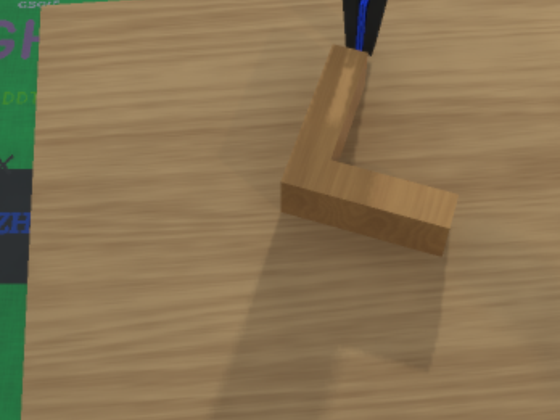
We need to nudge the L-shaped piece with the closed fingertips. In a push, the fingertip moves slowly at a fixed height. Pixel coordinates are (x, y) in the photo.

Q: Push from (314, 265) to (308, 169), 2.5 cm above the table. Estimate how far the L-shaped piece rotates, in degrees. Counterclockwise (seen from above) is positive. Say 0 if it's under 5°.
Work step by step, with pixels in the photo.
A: In the photo, it goes mostly up.
The center of mass is at (350, 162). Projected to the push's height, it's at (351, 152).
The push's line passes left of the center of mass.
Pushing up, left of the center of mass, turns it clockwise.
Answer: -11
